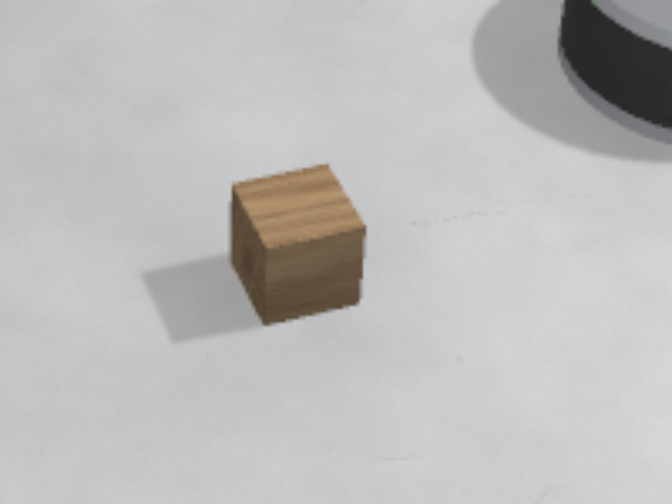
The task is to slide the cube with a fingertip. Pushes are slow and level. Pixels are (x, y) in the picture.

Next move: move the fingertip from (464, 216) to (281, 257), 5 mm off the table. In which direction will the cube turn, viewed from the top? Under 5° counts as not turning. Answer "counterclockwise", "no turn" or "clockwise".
counterclockwise
